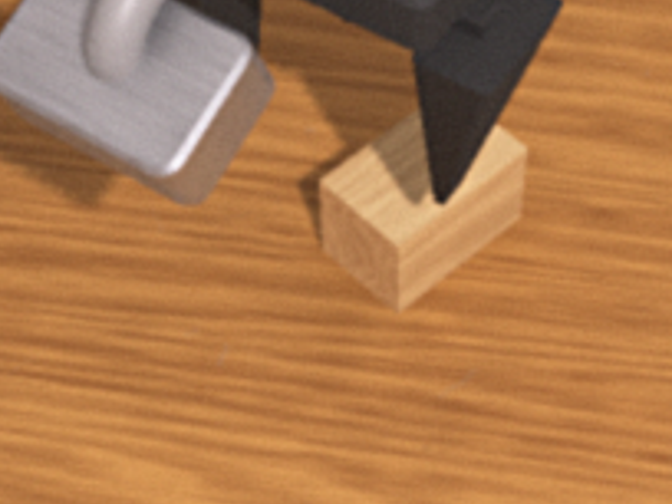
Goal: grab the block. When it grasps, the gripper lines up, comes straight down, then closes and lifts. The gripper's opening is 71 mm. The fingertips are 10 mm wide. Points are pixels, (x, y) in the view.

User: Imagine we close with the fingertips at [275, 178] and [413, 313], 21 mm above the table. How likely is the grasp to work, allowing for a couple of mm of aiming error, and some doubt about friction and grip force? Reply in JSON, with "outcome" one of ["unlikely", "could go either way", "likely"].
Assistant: {"outcome": "could go either way"}
